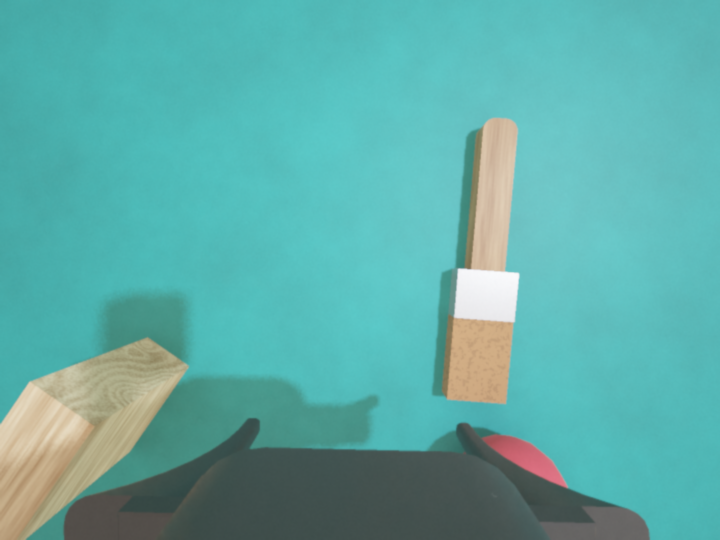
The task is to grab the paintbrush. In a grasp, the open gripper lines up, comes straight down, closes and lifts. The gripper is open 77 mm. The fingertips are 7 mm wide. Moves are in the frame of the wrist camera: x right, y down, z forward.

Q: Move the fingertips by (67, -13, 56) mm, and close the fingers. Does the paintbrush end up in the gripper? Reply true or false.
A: true

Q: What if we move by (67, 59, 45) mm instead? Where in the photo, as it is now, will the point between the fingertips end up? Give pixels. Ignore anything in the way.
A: (487, 500)

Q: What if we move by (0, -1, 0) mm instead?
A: (358, 426)

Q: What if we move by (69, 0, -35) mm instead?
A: (593, 482)
